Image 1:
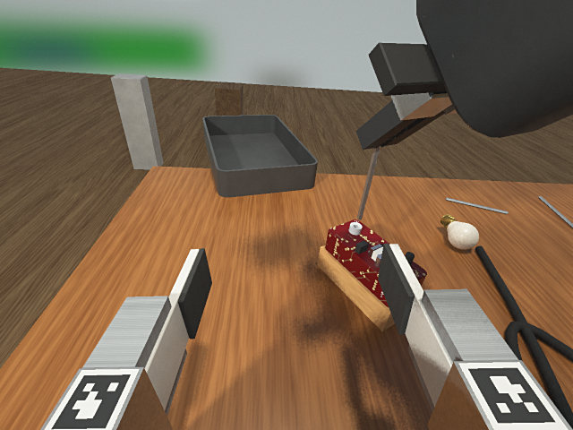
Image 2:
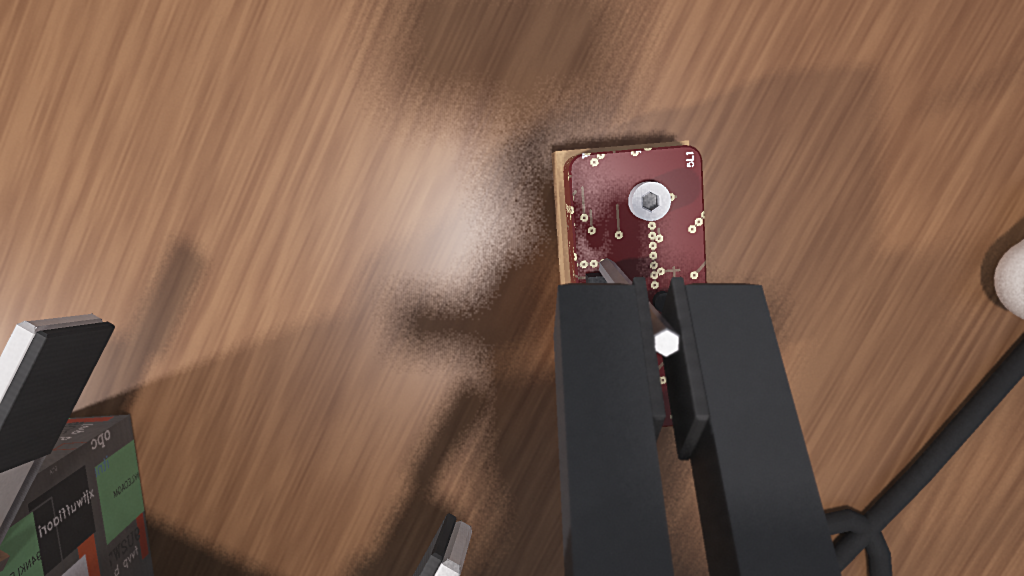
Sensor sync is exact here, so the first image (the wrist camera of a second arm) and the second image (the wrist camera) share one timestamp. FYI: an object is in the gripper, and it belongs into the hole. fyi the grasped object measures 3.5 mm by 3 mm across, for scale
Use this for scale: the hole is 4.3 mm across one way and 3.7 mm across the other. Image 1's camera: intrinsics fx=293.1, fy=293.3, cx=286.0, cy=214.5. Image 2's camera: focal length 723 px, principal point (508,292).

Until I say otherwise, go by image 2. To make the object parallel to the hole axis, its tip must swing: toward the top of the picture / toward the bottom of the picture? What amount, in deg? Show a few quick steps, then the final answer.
Tip at (606,266)
50 mm back along its center line: (647,318)
If it were straight, that would be at (656,313)
The difference has a component of 5.5 px toward the bottom of the picture
At about 7.31 px/mm, that's 5.5 / 7.31 = 0.8 mm
Its back end leans asin(0.8 / 50) = 1° that way, so its tip points toward the top of the picture
Answer: 1° down
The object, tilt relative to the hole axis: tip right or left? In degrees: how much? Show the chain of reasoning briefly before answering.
Tip at (606,266)
50 mm back along its center line: (647,318)
If it were straight, that would be at (656,313)
The difference has a component of 9.3 px left
At about 7.44 px/mm, that's 9.3 / 7.44 = 1.2 mm
Its back end leans asin(1.2 / 50) = 1° that way, so its tip points right
Answer: 1° right
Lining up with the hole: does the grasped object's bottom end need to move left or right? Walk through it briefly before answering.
Tip at (606,266), hole at (651,201)
Gap along the axis ≈ 18.1 mm
Pushed straight in, it lands at (595,256)
Its miss has a component of 54.2 px left
Scale that way ≈ 4.43 px/mm
Offset = 54.2 / 4.43 = 12.2 mm
Answer: Right
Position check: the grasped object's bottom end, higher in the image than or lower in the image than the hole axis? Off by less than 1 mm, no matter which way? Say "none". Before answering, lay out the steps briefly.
Tip at (606,266), hole at (651,201)
Gap along the axis ≈ 18.1 mm
Pushed straight in, it lands at (595,256)
Its miss has a component of 54.6 px toward the bottom of the picture
Scale that way ≈ 4.44 px/mm
Offset = 54.6 / 4.44 = 12.3 mm
Answer: Lower
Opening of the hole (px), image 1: (356,225)
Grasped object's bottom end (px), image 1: (359,218)
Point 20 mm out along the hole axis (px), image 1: (361,202)
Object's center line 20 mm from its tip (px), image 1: (365,192)
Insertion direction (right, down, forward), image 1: [-0.07, 0.82, 0.57]
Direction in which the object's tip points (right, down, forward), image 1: [-0.05, 0.80, 0.60]
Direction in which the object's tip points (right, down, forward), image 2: [0.02, -0.18, 0.98]
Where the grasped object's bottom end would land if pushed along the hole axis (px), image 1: (353,240)
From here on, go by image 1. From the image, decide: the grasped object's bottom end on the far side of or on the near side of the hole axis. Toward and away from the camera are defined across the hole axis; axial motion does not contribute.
Near side
